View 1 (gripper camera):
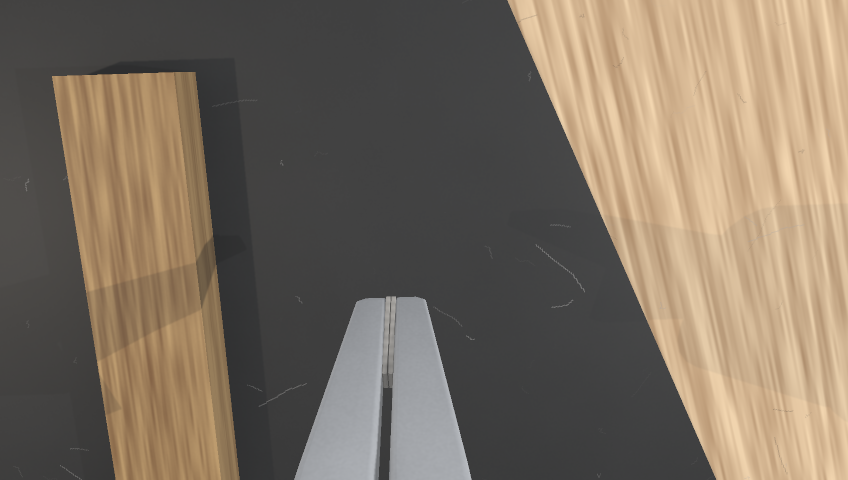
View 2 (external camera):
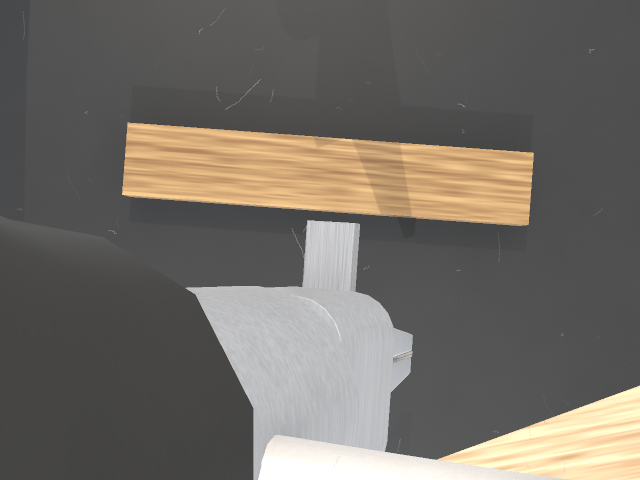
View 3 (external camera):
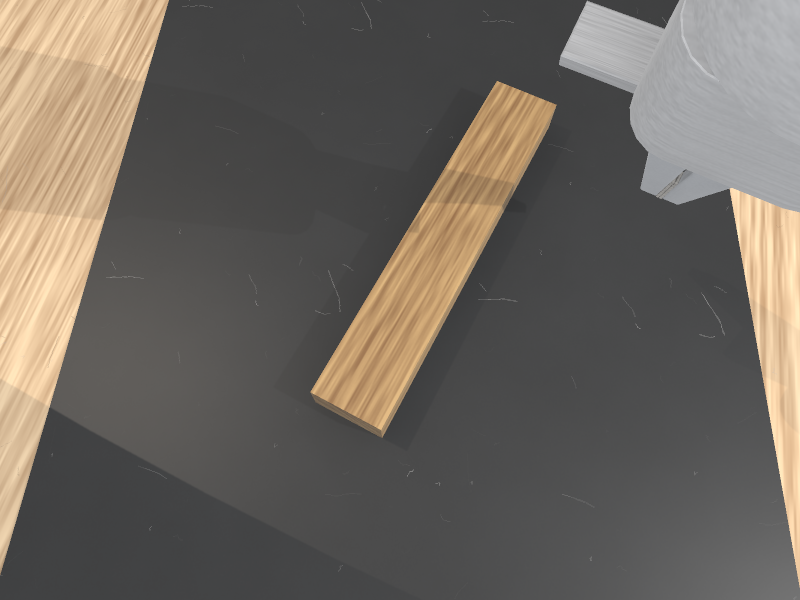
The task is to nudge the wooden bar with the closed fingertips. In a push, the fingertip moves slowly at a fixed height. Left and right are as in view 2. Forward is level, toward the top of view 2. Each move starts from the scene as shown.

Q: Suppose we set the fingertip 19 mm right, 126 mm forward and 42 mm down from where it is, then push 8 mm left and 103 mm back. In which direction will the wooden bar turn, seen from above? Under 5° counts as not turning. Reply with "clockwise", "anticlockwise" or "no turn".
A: clockwise

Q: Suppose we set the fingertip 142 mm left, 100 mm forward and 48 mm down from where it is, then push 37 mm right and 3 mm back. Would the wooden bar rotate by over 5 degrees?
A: No.

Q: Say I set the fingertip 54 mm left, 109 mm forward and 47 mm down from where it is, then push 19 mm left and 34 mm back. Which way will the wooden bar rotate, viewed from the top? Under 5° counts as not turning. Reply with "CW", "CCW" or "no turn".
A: CCW

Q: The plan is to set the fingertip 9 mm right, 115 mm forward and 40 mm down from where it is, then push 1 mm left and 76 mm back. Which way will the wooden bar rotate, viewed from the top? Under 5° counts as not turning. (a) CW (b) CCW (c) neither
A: a

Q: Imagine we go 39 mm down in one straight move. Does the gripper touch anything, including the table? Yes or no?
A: No

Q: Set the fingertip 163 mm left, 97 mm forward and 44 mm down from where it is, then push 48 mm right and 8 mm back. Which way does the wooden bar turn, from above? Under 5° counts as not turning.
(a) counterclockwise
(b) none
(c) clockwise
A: b

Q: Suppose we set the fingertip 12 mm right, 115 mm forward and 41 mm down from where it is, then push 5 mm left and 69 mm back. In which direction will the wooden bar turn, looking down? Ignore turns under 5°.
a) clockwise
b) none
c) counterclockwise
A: a

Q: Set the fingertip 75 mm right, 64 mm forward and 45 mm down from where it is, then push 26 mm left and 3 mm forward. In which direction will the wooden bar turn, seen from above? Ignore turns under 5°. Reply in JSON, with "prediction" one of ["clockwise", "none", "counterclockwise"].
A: {"prediction": "none"}

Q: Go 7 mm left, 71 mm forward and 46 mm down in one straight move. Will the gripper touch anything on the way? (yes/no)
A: yes

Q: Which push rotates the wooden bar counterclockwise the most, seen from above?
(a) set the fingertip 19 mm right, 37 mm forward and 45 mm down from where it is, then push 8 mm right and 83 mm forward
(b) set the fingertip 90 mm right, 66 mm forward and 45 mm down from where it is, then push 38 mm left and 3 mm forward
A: (a)
